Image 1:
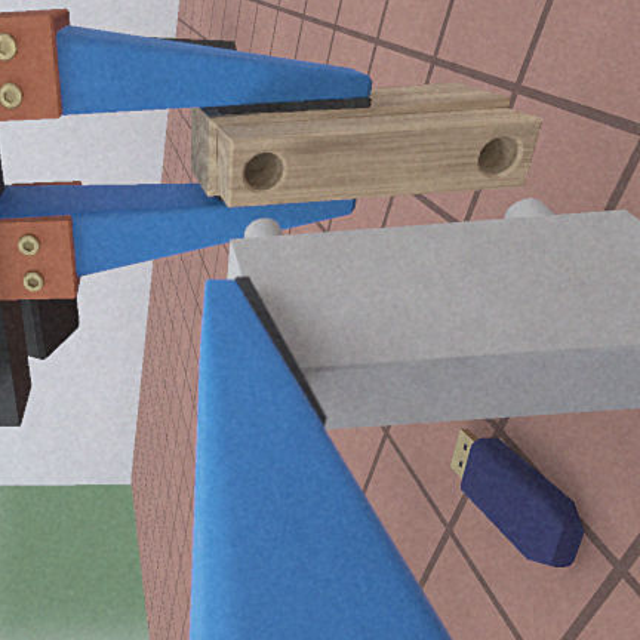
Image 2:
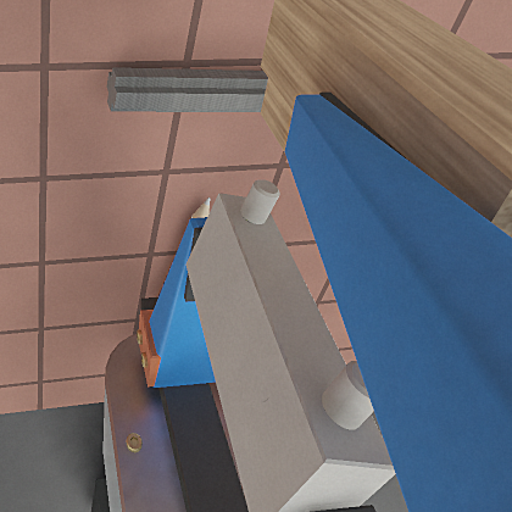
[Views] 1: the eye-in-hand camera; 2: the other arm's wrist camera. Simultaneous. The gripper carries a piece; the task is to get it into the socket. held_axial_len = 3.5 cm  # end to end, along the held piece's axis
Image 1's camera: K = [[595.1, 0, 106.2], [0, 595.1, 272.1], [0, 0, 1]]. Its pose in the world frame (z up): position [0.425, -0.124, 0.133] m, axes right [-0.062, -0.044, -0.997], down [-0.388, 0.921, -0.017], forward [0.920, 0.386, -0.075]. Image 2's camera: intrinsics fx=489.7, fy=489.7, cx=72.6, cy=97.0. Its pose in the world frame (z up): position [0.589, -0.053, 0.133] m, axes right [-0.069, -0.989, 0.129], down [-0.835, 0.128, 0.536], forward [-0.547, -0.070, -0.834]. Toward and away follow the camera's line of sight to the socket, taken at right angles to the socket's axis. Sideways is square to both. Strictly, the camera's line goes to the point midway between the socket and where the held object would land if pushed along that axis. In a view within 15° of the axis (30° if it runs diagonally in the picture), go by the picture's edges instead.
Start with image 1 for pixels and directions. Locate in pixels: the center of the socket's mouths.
(383, 164)

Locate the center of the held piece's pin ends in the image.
(390, 221)

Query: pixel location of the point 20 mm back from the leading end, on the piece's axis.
(450, 303)

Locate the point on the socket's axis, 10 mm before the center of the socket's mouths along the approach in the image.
(412, 181)

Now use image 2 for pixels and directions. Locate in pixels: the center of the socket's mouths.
(349, 201)

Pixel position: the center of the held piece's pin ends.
(307, 262)

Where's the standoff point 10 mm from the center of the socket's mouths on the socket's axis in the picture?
(333, 241)

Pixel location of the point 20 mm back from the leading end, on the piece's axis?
(264, 330)

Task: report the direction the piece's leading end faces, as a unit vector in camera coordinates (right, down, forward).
[0.20, -0.85, -0.49]

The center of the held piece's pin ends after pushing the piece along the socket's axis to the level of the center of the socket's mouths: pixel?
(324, 216)

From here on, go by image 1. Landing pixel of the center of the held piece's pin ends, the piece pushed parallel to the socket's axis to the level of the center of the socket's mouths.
(359, 197)

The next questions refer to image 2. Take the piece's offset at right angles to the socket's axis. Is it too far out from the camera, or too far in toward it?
Too far in toward the camera, 6.2 mm.

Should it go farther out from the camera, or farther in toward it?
Farther out from the camera, 6.2 mm.

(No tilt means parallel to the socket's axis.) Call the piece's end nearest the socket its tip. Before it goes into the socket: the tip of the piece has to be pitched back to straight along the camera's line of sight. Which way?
Toward the lens

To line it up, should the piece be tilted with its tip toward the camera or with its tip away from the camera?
Tilt it 9° with its tip toward the camera.

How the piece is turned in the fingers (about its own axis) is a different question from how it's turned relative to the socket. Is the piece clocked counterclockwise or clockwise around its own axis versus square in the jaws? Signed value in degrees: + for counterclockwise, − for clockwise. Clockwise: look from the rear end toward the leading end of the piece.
4

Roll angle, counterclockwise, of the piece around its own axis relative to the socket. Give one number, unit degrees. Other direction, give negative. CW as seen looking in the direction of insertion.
1

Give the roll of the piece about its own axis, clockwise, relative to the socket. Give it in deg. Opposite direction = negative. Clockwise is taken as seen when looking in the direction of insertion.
-1
